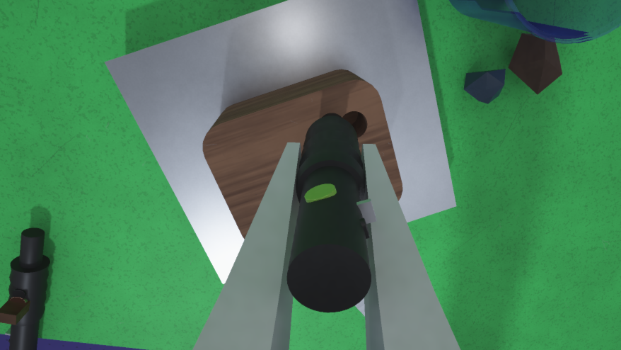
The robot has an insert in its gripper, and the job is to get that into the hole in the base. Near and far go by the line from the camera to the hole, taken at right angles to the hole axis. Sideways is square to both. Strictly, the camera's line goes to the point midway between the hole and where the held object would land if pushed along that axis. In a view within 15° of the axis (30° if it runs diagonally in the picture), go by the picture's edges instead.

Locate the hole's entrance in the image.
[353, 125]

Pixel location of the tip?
[331, 125]

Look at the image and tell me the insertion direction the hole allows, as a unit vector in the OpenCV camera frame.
[-0.12, -0.37, 0.92]

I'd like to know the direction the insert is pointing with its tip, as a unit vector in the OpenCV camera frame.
[0.00, -0.40, 0.92]

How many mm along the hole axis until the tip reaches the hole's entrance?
2.4 mm

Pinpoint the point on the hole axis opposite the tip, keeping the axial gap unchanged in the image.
[354, 126]

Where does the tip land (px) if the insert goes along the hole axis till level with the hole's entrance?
[331, 124]

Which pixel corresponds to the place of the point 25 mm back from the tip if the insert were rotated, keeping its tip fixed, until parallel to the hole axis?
[340, 143]

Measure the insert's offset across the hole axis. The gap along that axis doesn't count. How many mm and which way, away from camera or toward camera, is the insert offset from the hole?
5.2 mm toward the camera.

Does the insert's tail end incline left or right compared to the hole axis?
left

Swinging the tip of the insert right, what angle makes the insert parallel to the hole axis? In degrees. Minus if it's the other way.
-7

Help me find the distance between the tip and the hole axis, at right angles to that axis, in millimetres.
9.0
